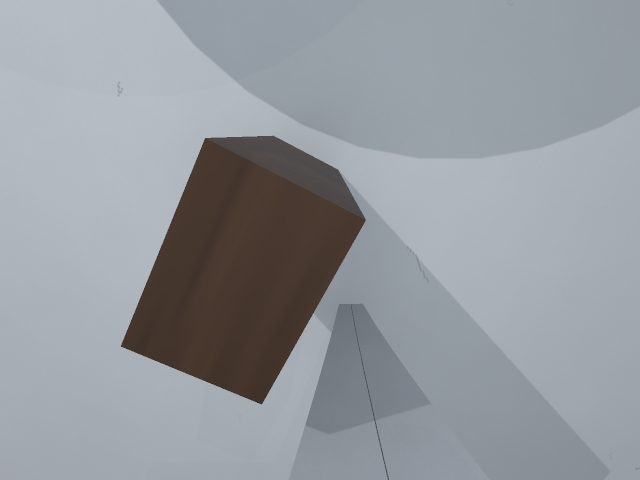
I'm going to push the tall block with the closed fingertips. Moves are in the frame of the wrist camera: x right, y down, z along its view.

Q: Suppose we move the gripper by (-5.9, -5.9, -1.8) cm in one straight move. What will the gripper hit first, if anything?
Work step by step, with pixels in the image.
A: Path of the gripper's tip: (350, 313) to (152, 120)
Height above the table: 0.5 cm to 0.5 cm
After 1.6 cm, a finger hits the tall block at (261, 402).
Answer: The tall block
